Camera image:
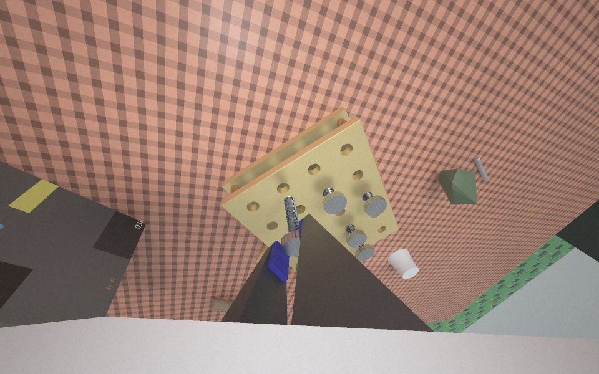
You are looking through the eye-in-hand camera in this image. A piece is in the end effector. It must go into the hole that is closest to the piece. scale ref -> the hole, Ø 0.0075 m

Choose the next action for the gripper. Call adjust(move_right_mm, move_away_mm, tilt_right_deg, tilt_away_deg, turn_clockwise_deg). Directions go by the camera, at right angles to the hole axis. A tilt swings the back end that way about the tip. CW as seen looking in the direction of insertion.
adjust(-1.1, -2.4, 6, -3, 0)
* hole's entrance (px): (283, 188)
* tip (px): (289, 199)
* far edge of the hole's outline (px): (284, 193)
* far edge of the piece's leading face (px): (290, 203)
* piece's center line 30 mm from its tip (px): (297, 244)
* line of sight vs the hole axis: 37°
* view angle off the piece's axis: 43°
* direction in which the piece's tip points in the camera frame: [-0.16, -0.63, 0.76]
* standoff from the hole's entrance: 9 mm
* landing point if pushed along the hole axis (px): (286, 190)
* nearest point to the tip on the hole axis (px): (286, 197)
